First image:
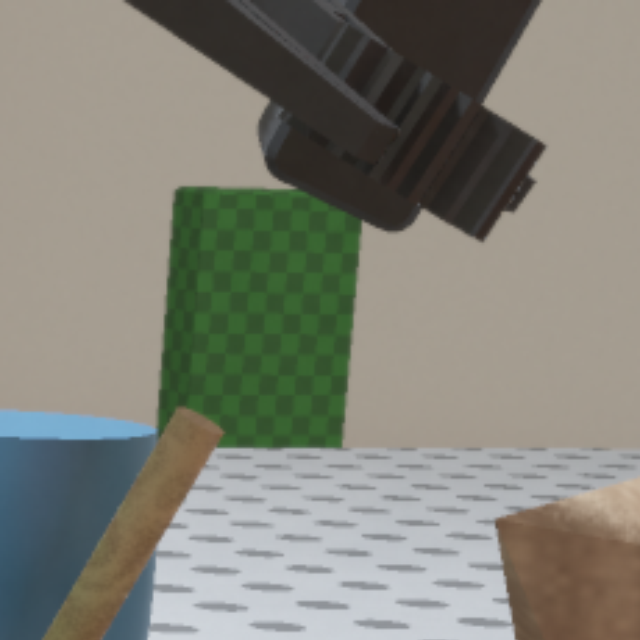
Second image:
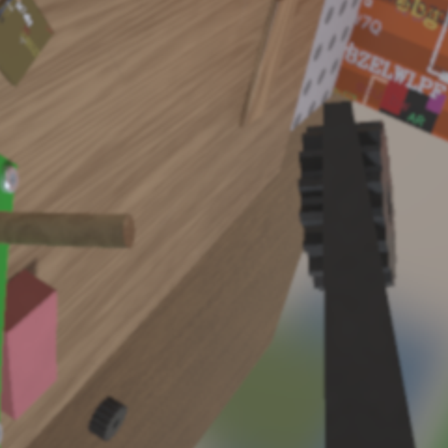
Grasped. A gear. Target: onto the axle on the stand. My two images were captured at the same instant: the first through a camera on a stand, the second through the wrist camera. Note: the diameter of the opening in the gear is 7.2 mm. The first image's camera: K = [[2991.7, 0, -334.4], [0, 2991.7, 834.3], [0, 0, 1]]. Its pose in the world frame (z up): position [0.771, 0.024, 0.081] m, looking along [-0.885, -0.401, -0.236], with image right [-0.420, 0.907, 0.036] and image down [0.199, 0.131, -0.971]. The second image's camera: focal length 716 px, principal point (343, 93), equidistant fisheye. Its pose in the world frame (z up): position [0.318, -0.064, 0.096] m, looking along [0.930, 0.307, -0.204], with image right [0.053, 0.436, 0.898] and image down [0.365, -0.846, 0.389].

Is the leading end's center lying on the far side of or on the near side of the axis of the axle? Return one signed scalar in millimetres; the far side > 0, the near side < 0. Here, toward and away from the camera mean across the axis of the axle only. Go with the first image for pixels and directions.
+3
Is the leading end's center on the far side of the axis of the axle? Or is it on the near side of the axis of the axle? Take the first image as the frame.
far side
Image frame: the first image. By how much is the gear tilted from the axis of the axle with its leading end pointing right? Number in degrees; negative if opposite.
-2
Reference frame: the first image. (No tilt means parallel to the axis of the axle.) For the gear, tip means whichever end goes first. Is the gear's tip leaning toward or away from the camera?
It's leaning toward the camera.
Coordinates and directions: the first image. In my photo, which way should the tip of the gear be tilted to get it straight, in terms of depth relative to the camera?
Away from the camera
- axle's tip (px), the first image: (200, 420)
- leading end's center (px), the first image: (380, 179)
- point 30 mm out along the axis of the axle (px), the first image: (339, 184)
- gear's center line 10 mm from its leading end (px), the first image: (432, 99)
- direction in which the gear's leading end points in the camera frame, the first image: [-0.49, 0.81, 0.32]
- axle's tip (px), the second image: (129, 231)
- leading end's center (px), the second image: (314, 208)
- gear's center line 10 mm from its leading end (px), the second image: (376, 204)
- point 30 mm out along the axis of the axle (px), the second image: (302, 231)
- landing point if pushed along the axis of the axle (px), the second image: (122, 209)
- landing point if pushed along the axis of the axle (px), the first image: (231, 431)
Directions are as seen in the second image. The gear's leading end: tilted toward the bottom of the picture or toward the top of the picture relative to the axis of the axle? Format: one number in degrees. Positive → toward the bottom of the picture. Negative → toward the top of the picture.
+2
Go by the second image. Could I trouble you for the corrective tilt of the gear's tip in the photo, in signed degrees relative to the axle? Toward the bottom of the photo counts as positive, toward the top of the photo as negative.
-2°
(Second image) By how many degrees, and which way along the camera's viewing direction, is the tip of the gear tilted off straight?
4° away from the camera
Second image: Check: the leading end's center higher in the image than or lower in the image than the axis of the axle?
higher
